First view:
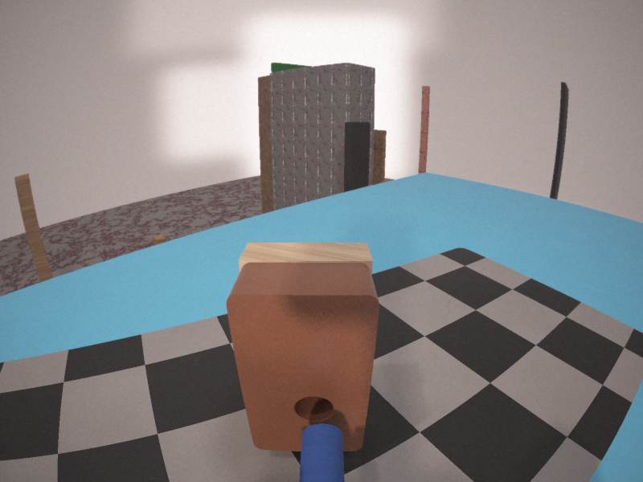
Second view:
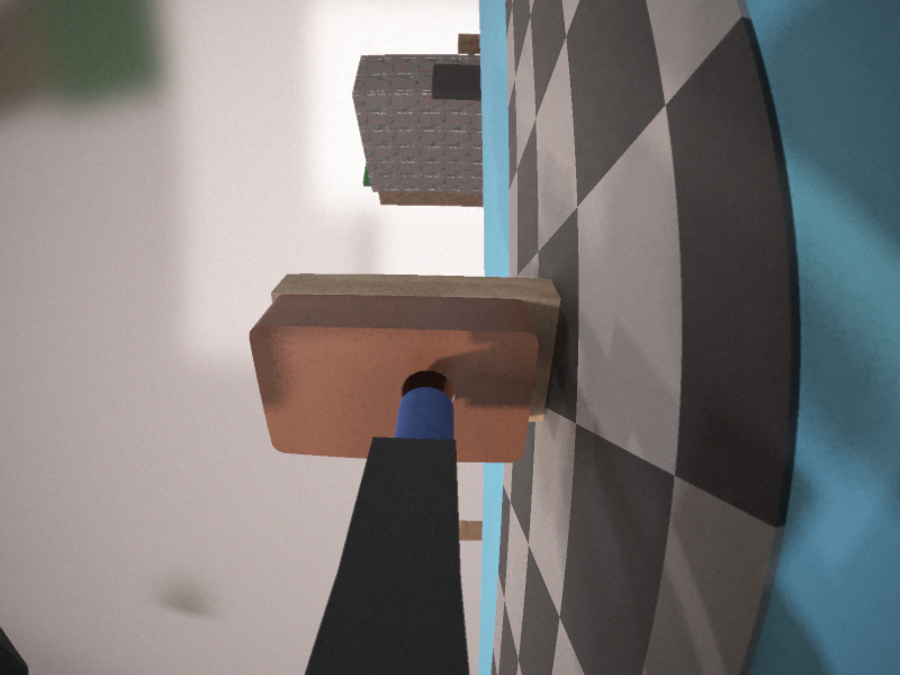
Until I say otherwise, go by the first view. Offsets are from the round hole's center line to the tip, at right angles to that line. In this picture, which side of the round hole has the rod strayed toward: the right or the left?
It has strayed toward the right.
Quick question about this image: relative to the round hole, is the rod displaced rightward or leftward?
It's displaced rightward.
